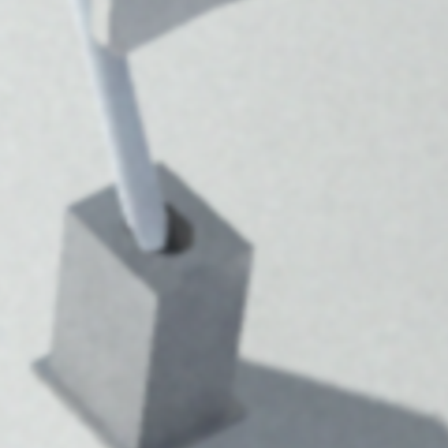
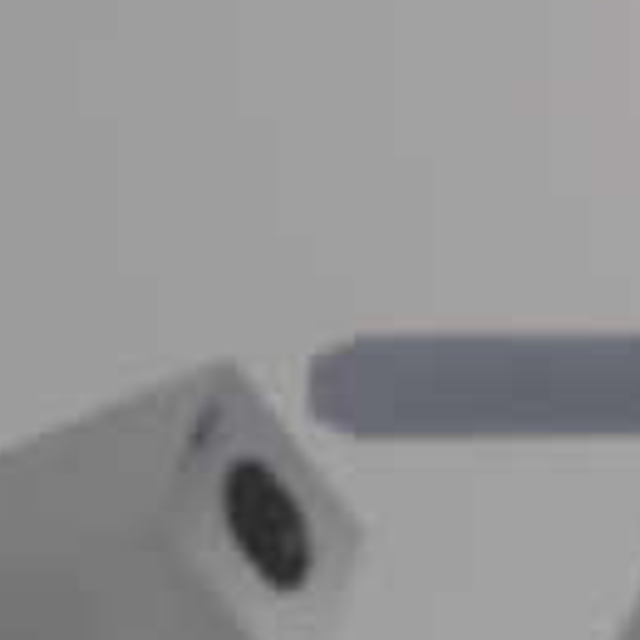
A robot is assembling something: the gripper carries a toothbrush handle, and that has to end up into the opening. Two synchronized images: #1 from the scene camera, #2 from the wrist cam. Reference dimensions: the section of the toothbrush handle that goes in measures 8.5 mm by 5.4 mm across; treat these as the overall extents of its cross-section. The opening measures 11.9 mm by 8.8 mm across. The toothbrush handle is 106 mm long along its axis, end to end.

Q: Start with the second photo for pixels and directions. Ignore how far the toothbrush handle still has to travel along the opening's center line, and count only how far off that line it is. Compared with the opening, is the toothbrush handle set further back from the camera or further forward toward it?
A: Further back

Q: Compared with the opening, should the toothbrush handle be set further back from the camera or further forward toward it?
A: Further forward

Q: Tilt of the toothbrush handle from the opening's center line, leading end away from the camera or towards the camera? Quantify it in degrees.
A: towards, 15°

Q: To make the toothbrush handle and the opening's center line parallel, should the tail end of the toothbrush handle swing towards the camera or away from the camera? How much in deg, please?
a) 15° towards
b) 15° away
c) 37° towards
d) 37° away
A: a

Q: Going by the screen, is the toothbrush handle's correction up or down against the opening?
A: The correction is down on the screen.

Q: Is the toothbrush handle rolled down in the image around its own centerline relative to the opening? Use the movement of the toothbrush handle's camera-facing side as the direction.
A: no

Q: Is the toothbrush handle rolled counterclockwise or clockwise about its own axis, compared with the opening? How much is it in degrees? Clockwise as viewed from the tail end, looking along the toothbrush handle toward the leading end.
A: clockwise, 27°

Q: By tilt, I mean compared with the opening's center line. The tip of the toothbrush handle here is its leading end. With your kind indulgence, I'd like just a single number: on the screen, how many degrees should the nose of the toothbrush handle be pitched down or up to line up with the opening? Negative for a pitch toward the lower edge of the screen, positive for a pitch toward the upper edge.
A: -21°
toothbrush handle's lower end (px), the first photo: (152, 242)
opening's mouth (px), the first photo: (159, 227)
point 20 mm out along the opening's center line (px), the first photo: (171, 131)
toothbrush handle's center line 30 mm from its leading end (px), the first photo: (105, 57)
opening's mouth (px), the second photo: (268, 524)
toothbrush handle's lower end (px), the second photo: (313, 386)
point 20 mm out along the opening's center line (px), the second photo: (477, 441)
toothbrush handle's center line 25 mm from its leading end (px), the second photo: (615, 385)
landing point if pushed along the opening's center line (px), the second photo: (252, 411)
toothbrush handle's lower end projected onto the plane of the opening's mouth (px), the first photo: (148, 271)

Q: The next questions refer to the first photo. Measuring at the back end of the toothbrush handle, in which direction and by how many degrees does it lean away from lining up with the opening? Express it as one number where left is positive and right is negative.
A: +19°

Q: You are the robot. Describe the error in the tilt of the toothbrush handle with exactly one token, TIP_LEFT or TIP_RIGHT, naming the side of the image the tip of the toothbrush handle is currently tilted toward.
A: TIP_RIGHT
